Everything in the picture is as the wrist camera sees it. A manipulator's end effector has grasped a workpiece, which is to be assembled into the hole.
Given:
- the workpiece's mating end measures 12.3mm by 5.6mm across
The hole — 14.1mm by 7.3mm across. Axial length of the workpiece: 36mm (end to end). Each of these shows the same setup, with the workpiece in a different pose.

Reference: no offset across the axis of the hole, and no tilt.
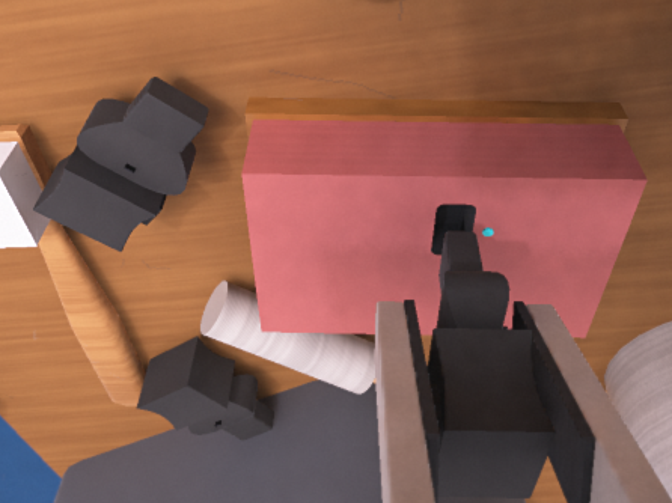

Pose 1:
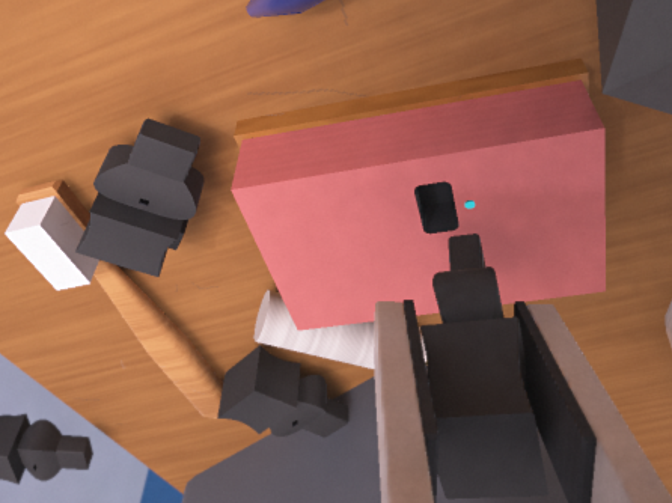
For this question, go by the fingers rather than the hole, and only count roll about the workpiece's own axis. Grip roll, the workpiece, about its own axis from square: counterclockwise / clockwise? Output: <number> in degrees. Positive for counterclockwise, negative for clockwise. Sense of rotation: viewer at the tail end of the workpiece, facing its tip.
14.8
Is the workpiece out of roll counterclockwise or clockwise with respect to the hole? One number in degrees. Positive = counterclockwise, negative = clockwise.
1.2
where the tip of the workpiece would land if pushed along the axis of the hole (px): [459, 206]

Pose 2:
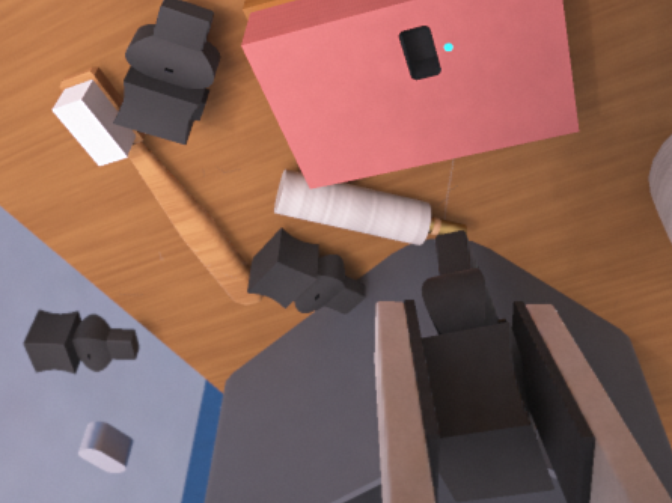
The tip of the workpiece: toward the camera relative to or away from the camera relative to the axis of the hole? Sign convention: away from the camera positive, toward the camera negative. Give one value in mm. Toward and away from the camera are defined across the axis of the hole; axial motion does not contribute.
13.0
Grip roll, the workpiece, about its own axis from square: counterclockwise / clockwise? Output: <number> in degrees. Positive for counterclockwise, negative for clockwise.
19.8
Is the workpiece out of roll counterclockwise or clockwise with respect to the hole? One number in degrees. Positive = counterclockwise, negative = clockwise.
2.1
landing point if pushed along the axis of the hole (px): [432, 97]

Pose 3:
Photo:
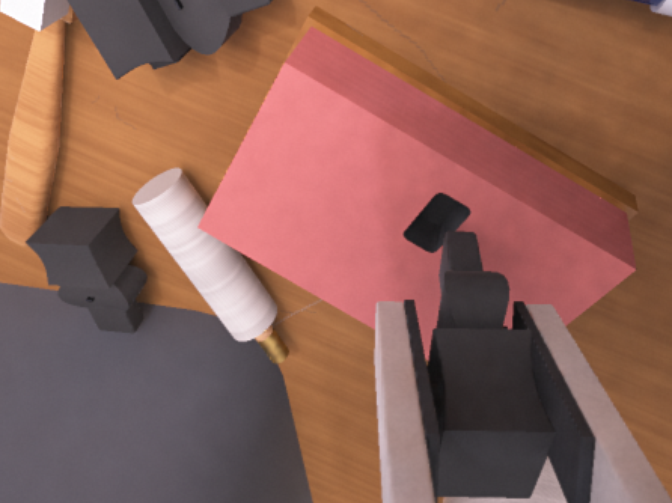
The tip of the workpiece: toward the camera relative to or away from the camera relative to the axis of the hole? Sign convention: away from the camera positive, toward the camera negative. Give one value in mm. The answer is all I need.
2.9
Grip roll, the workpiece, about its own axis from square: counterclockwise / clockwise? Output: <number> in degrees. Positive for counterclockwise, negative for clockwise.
0.0
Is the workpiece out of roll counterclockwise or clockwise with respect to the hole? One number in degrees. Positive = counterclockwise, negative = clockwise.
26.0
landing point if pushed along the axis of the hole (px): [458, 240]

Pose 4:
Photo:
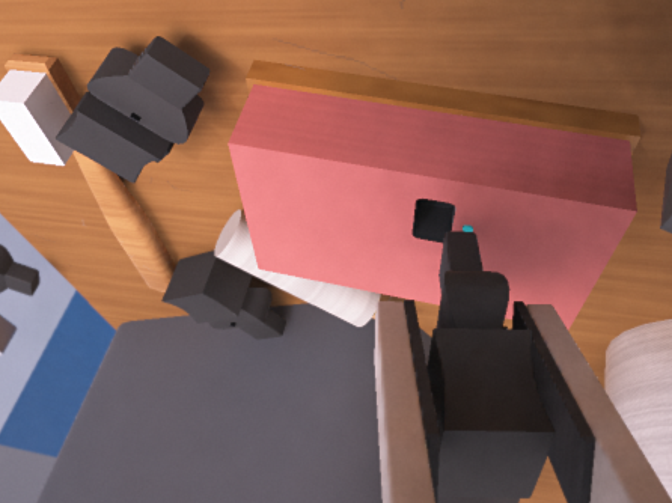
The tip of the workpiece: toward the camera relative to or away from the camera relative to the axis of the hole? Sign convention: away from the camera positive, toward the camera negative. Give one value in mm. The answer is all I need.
0.2
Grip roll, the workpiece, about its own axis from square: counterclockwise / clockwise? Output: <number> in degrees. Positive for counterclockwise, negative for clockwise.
0.0
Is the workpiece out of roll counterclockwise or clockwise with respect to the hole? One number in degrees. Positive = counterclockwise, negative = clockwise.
0.0
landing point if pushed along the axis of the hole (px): [459, 226]

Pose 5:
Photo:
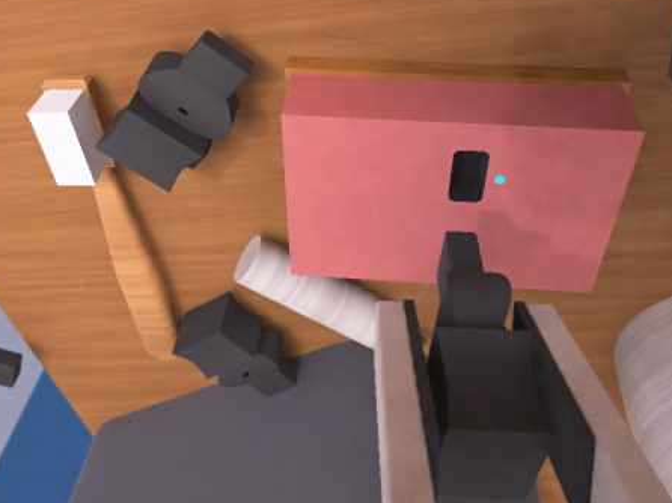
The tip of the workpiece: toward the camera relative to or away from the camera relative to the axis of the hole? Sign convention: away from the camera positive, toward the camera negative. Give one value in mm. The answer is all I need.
-0.9
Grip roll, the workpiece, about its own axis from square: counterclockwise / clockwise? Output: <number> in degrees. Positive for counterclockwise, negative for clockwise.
-2.8
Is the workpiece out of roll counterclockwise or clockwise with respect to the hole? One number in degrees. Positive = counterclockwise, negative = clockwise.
-2.8
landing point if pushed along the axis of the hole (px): [448, 175]

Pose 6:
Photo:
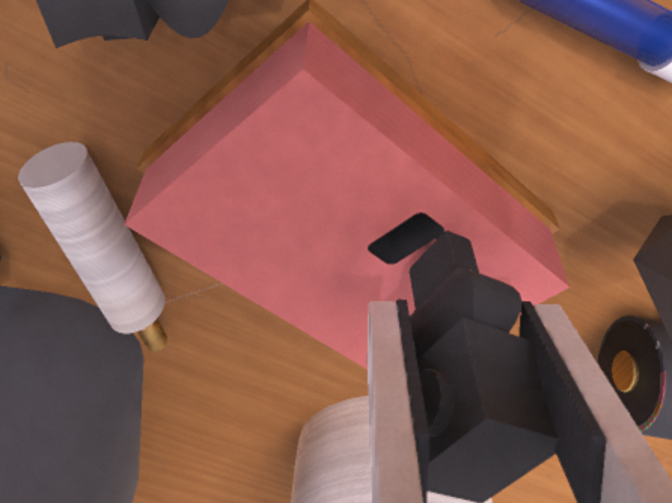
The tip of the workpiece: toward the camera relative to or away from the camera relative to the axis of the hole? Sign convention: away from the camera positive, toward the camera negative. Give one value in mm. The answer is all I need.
1.9
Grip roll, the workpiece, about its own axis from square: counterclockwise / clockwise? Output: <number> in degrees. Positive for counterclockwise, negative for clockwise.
-30.3
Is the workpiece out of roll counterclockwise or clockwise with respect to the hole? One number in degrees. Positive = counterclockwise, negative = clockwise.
14.4
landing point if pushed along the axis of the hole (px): [437, 243]

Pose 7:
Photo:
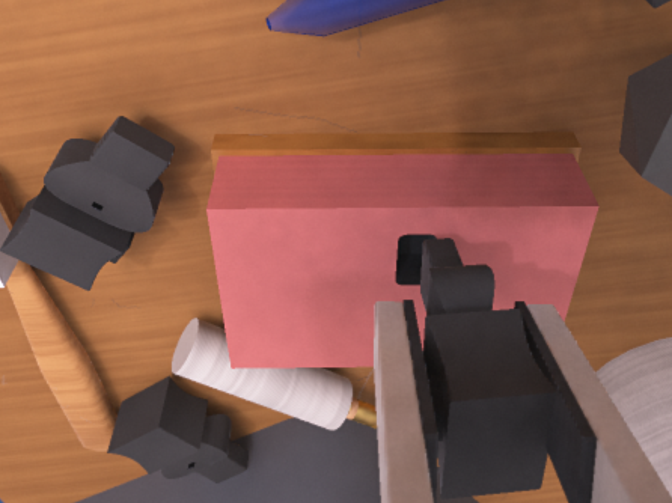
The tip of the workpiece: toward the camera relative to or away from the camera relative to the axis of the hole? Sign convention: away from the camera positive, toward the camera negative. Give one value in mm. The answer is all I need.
-3.2
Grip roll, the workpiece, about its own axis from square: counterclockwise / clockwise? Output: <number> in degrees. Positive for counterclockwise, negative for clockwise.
0.6
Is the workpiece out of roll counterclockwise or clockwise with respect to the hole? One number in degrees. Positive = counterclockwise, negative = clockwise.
0.0
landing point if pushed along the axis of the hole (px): [432, 246]
